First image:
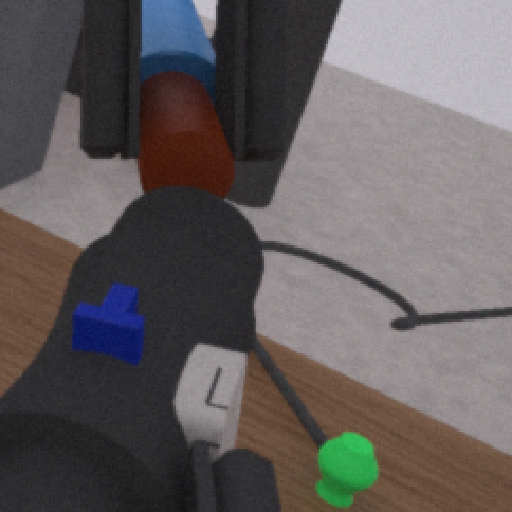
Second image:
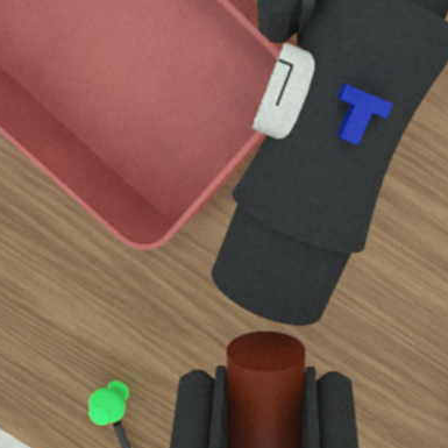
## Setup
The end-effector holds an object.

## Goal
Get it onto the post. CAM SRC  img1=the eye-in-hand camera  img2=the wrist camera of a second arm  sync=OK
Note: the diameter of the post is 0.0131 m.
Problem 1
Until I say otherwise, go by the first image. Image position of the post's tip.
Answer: (187, 174)
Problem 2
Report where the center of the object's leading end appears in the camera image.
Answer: (187, 254)
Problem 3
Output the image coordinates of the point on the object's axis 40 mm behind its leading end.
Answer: (91, 447)
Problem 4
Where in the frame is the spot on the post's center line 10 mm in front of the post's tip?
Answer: (196, 209)
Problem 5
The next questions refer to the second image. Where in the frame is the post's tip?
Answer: (266, 349)
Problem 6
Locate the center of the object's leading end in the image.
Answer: (266, 292)
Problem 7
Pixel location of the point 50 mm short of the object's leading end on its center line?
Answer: (389, 7)
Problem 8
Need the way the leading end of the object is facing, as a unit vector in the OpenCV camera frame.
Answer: [-0.37, 0.88, 0.30]
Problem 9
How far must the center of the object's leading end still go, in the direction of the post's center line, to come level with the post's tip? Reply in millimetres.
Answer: 6.2 mm
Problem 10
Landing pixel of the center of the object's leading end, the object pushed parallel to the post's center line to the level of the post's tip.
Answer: (266, 324)
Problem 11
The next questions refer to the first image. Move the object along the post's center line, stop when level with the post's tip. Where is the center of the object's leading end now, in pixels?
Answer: (182, 231)
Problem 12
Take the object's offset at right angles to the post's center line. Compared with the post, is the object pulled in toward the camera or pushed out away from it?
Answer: Pushed out
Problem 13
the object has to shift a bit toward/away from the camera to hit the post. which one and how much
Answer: toward, 8.7 mm
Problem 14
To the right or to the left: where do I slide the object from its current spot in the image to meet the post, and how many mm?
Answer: To the right, 2.6 mm
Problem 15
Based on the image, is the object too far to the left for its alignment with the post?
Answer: Yes
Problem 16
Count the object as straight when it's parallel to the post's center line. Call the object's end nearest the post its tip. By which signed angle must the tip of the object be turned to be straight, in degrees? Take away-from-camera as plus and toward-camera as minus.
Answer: -6°
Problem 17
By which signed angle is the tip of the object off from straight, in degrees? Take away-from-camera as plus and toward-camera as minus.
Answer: +6°
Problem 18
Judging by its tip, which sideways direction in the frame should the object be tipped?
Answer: Left
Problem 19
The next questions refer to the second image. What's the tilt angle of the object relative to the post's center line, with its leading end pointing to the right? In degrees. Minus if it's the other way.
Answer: -21
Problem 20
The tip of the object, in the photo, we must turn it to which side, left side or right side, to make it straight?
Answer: right
